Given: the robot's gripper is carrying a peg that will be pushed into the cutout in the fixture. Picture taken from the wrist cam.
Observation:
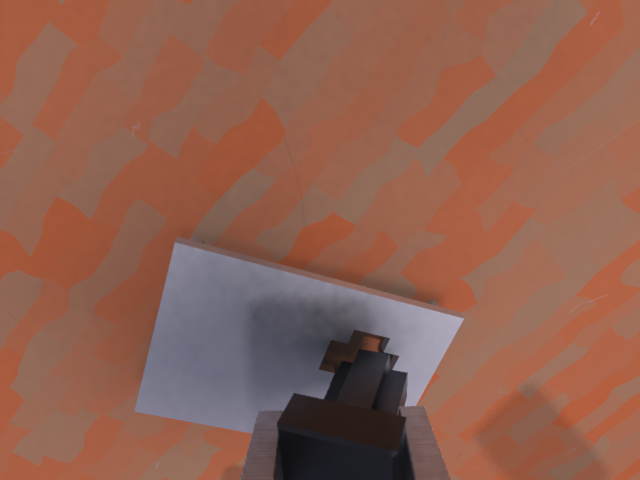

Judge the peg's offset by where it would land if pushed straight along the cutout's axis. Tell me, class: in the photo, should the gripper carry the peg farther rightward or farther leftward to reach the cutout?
It should carry it farther leftward.
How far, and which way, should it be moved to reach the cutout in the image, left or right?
3.8 mm left
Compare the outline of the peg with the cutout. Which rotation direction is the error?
Counterclockwise
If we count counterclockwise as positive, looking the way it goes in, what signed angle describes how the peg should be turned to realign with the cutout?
-22°
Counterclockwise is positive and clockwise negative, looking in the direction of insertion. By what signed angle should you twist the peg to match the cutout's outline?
-22°
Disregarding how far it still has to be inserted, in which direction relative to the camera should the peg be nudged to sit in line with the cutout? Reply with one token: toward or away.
toward
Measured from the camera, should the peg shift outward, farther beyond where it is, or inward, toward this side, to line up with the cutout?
Inward
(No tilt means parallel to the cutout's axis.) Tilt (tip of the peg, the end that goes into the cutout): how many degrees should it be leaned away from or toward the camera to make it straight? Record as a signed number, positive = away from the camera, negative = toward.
-7°
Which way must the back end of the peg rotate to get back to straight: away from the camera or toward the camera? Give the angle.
Away from the camera, 7°
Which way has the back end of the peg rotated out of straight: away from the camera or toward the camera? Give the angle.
Toward the camera, 7°
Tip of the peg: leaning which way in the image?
Right
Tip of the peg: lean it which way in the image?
Left
